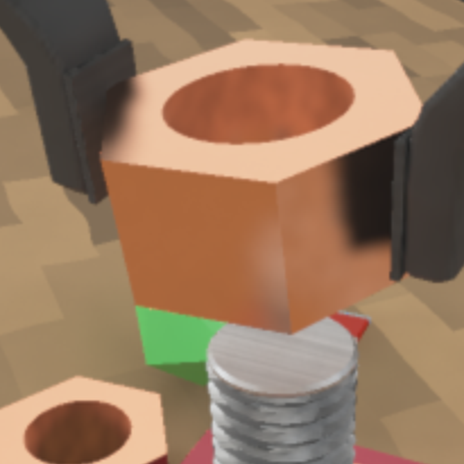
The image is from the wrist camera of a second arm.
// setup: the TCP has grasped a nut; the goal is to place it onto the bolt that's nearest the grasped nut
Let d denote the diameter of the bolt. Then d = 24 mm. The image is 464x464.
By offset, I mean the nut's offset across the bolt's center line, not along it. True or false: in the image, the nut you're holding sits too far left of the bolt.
True
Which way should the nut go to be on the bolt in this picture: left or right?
right
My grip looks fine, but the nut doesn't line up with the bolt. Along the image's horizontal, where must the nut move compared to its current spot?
To the right of it.
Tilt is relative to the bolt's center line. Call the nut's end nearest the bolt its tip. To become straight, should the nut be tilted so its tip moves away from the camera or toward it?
It should be tilted so its tip moves toward the camera.
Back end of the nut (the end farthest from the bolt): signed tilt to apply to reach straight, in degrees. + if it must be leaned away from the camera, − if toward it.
3°
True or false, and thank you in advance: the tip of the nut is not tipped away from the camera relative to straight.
False
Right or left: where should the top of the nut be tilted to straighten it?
right
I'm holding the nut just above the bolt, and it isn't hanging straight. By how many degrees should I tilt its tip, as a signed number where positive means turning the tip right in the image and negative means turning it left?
-5°
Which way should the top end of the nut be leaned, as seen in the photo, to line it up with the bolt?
Right
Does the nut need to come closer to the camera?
No.
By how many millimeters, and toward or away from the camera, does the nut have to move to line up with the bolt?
2 mm away from the camera.
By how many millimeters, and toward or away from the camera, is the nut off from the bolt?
2 mm toward the camera.
